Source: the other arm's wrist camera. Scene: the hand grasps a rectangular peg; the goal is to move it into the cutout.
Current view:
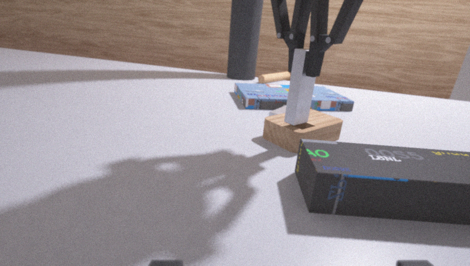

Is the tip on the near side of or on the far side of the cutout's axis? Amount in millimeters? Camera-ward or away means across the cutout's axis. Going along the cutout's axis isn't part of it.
Can't tell exactly from this view: probably between 7.0 mm to the near side and 7.0 mm to the far side. I'd look again from closer, or from another side.
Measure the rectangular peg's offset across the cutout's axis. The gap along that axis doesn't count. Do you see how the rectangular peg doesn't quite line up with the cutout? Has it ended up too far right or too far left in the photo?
It's ended up too far left.
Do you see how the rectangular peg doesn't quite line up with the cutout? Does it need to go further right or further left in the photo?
It needs to go further right.
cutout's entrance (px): [303, 125]
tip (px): [295, 122]
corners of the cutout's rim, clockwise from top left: [291, 125], [305, 122], [315, 125], [301, 129]
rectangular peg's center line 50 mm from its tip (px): [304, 70]
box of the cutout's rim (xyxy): [291, 122, 315, 129]
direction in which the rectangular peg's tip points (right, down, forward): [-0.07, 0.93, 0.37]
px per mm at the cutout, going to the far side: 0.3
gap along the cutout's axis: 4.0 mm
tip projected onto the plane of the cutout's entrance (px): [295, 126]
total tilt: 0 degrees
